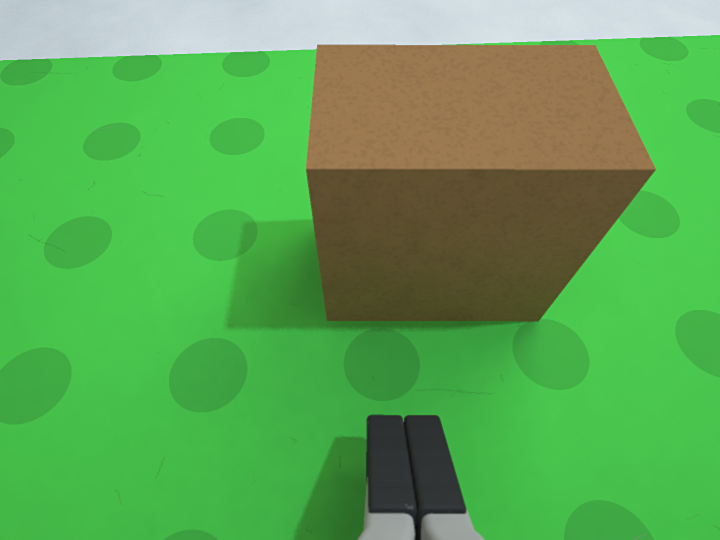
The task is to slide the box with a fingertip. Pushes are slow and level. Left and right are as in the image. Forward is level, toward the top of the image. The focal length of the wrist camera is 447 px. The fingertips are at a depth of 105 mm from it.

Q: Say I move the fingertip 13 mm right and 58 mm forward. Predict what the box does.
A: It slides along with almost no turn.
